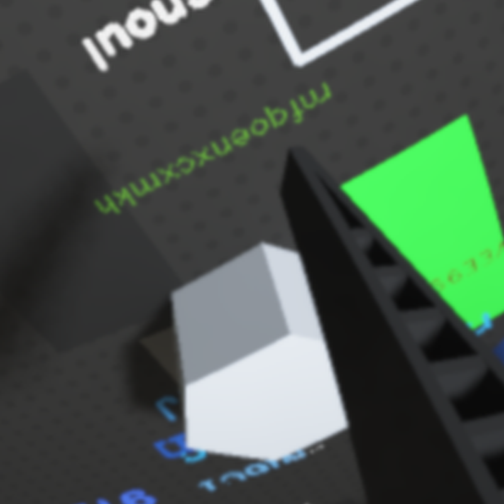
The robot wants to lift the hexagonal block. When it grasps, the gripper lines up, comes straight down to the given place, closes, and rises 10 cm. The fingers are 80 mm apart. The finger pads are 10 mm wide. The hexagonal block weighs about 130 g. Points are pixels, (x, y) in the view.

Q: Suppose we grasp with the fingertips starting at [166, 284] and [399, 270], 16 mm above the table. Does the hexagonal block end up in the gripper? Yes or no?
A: No
